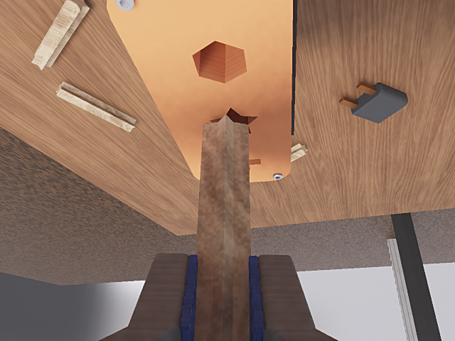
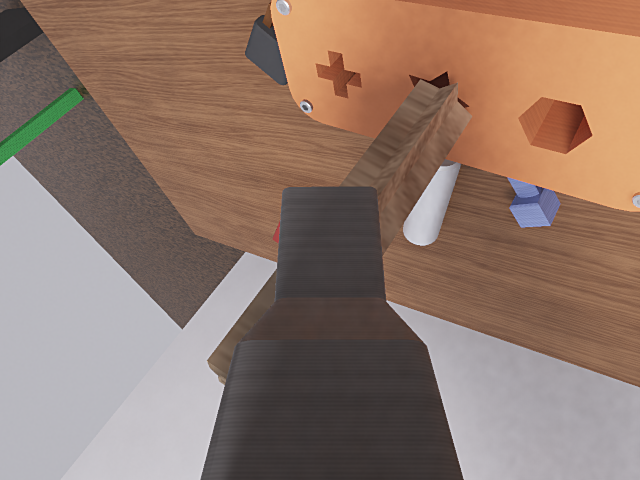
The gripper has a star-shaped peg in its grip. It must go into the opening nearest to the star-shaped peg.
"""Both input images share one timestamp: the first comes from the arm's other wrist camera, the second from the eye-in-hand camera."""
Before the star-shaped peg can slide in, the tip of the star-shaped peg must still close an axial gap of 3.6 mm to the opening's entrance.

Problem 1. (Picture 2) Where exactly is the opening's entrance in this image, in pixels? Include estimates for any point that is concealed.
(435, 98)

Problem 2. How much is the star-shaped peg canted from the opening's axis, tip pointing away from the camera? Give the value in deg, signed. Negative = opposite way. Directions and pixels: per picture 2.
0

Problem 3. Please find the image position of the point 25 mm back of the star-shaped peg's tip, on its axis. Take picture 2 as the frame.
(392, 174)

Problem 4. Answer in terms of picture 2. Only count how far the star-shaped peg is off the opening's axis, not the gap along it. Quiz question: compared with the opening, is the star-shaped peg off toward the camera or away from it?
Toward it

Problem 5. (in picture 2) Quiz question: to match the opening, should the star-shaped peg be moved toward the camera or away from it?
Away from it

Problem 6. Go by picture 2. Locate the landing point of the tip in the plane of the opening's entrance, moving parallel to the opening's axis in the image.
(449, 93)

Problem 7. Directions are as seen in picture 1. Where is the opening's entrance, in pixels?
(234, 123)

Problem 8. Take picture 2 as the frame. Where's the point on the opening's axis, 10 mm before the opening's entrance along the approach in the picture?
(416, 124)

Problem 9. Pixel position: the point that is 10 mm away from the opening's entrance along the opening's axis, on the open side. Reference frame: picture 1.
(234, 148)

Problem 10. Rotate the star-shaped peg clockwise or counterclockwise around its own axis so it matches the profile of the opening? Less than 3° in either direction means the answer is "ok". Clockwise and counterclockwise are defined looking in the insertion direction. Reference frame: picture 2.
Counterclockwise

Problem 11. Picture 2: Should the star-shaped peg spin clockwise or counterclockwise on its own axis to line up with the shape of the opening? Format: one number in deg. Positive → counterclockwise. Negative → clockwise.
10

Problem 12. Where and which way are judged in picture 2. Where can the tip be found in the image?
(442, 102)

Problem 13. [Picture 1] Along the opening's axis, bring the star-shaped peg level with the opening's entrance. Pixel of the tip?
(225, 117)

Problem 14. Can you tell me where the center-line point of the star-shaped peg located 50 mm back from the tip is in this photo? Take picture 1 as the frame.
(222, 288)

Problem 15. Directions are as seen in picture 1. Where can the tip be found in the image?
(225, 127)
